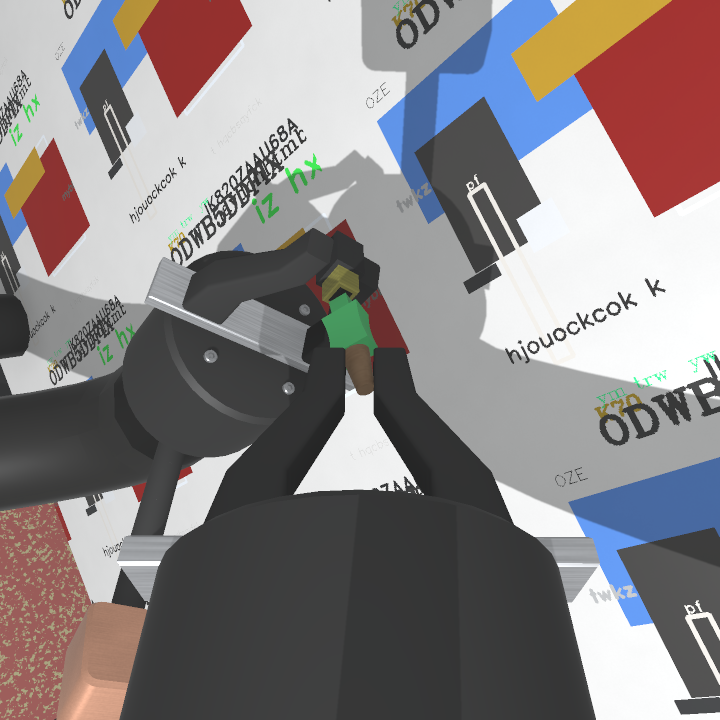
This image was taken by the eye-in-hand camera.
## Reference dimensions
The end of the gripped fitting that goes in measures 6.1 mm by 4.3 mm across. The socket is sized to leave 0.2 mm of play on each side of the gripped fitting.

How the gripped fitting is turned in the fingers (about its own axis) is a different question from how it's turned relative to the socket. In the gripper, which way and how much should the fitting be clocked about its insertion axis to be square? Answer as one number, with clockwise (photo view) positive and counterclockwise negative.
30°

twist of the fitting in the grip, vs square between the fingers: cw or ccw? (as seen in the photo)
ccw

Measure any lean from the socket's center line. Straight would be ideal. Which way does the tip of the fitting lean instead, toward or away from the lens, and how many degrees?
Away from the lens, 3°

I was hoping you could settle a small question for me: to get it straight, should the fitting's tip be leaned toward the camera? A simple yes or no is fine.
Yes

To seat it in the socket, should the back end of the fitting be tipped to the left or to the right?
left

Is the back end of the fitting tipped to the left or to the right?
right

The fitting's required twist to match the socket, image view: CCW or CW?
CCW
